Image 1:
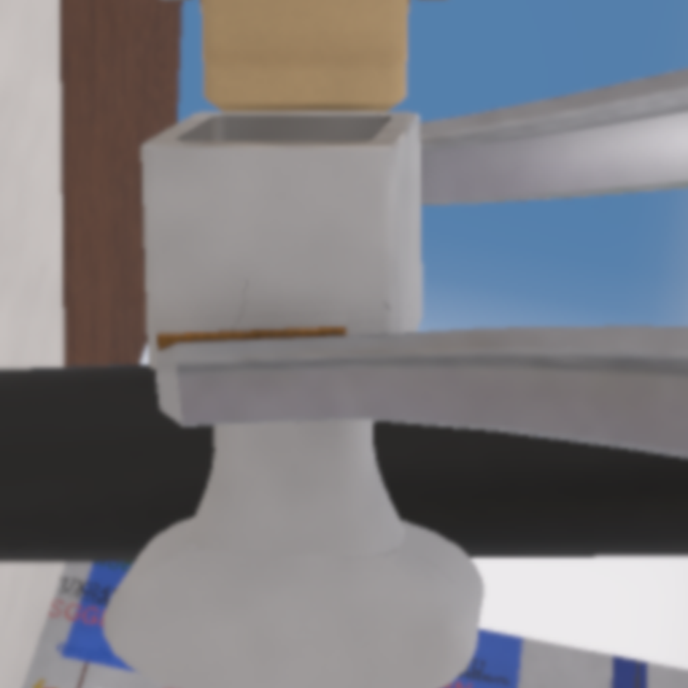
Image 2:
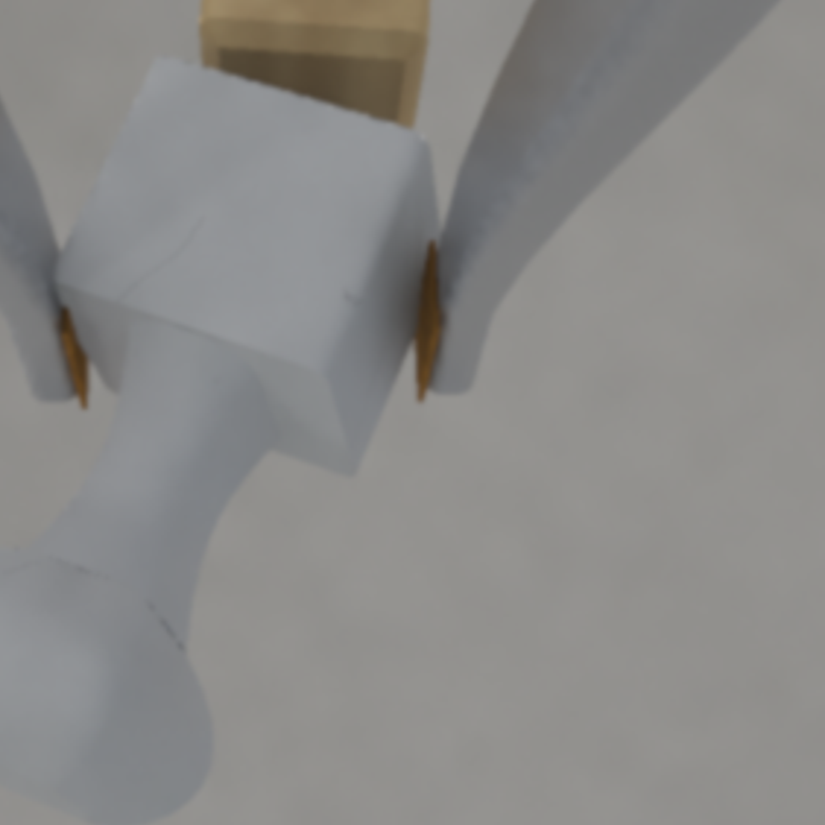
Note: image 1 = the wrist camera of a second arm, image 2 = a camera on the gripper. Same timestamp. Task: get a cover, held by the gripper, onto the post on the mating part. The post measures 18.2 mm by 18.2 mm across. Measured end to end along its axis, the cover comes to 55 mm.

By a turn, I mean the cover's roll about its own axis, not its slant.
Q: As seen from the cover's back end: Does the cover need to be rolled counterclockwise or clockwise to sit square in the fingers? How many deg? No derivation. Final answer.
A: clockwise, 9 degrees
